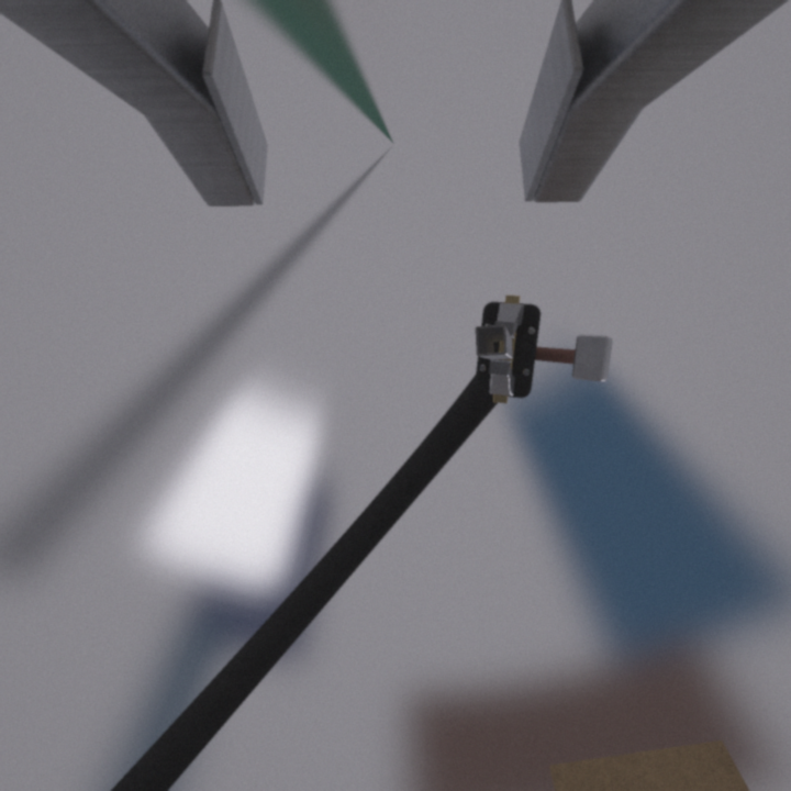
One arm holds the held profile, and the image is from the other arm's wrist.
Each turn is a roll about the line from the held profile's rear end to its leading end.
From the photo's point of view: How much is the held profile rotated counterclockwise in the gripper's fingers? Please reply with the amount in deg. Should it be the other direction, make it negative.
9
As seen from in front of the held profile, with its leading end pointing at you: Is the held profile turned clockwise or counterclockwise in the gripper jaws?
Counterclockwise
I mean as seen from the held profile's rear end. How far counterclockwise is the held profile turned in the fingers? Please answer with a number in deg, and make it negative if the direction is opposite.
-9
